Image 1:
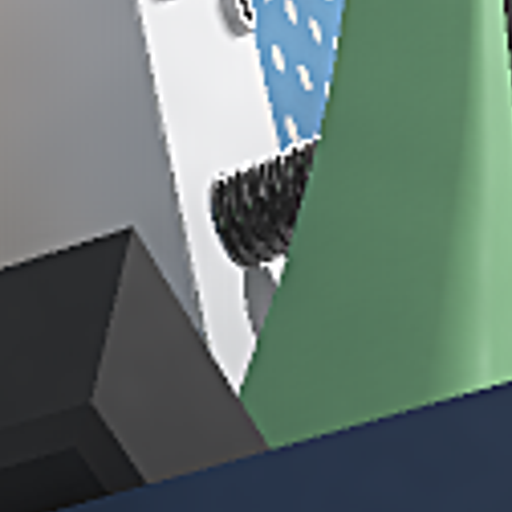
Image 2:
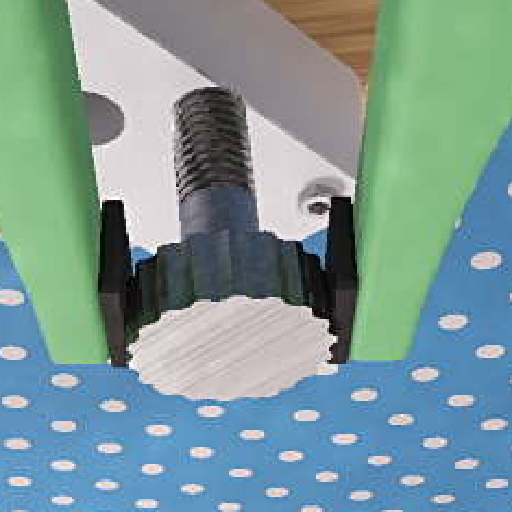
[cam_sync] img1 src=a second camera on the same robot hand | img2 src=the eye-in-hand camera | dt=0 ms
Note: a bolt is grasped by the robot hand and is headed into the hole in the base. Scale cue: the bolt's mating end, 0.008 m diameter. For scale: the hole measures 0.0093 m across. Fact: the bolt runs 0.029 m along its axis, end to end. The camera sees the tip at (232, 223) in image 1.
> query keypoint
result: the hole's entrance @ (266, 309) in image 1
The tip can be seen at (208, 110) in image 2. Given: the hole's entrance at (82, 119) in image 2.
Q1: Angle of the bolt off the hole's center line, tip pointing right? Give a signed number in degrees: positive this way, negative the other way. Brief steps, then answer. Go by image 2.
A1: Tip at (208, 110)
20 mm back along its center line: (223, 270)
If it were straight, that would be at (208, 271)
The difference has a component of 15.0 px right
At about 10.5 px/mm, that's 15.0 / 10.5 = 1.4 mm
Its tail end leans asin(1.4 / 20) = 4° that way, so its tip points left
Answer: -4
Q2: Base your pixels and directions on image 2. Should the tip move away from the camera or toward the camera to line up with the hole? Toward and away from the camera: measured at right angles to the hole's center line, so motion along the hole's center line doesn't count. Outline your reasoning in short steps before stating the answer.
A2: Image 2: tip at (208, 110), hole at (82, 119)
Image 1: tip at (232, 223), hole at (266, 309)
Let g be the gap along the axis, d the offset away from image 2's camera, and s the offset to the right in image 2
s ≈ 13.2 mm
In image 2 it looks -2.0 mm out along the axis: 0.76 g + 0.64 d - 0.04 s = -2.0
In image 1 it looks -7.0 mm across the axis (down is positive): -0.57 d - 0.82 s = -7.0
Solving: g = 3.7 mm, d = -6.7 mm
Answer: Away
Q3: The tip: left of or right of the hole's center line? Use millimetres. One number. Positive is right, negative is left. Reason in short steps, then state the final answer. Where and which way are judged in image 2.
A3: Tip at (208, 110), hole at (82, 119)
Gap along the axis ≈ 3.7 mm
Pushed straight in, it lands at (208, 83)
Its miss has a component of 124.1 px right
Scale that way ≈ 9.4 px/mm
Offset = 124.1 / 9.4 = 13.2 mm
Answer: +13.2
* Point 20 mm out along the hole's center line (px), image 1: (485, 242)
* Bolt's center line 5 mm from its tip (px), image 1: (288, 201)
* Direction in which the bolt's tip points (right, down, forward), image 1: [-0.90, 0.38, 0.21]
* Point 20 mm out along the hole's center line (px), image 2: (73, 273)
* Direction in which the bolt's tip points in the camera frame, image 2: [-0.07, -0.86, 0.51]
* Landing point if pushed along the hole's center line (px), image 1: (188, 237)
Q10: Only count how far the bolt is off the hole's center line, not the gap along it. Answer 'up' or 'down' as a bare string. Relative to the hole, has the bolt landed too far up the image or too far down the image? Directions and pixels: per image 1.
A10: up
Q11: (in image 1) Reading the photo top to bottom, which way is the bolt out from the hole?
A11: Toward the top
